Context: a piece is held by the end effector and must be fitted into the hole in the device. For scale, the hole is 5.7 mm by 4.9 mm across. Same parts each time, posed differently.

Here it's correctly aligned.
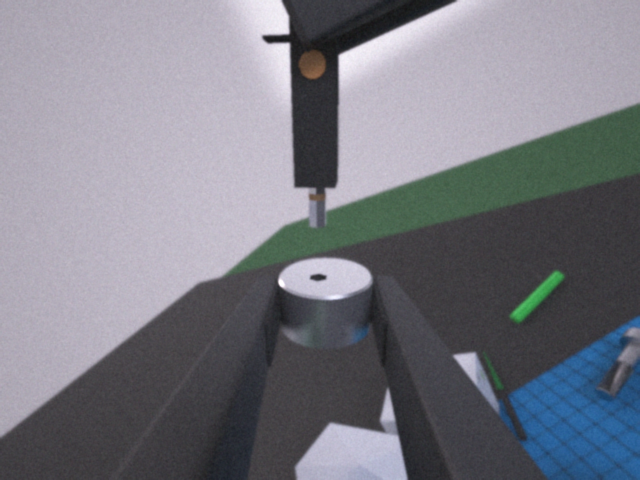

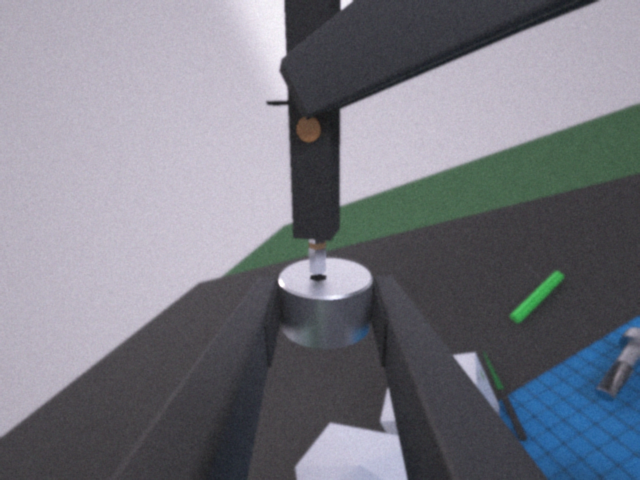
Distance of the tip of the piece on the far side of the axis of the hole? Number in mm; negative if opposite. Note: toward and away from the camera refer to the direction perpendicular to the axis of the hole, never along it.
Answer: +0.1
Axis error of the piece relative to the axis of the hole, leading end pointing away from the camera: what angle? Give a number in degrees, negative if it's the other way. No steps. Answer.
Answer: -1
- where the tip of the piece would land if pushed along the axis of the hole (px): (318, 277)
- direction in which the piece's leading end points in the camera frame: [0.01, 0.95, 0.31]
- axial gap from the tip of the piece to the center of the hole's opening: 2.0 mm

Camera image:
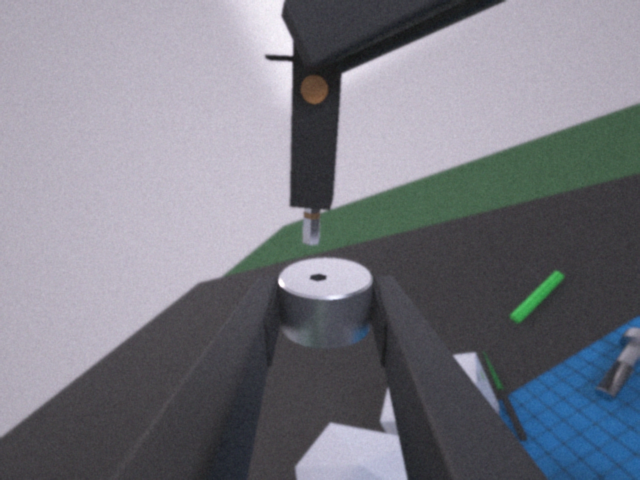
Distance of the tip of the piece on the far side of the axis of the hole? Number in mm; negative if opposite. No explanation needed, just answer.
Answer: +0.3
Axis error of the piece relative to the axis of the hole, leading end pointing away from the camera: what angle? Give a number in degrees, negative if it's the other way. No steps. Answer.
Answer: +3
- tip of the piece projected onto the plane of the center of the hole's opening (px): (311, 277)
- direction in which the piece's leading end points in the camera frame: [-0.05, 0.92, 0.38]
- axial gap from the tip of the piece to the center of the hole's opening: 11.1 mm

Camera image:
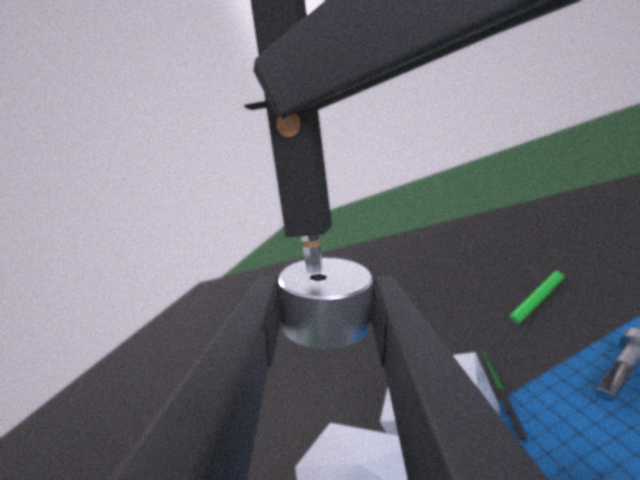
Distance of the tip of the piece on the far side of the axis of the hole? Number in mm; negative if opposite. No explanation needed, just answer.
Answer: -2.8
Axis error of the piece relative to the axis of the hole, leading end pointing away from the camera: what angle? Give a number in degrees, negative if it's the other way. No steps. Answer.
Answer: -7
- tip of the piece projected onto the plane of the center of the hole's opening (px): (315, 281)
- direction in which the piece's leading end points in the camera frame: [0.12, 0.97, 0.21]
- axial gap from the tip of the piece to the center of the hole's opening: 3.2 mm
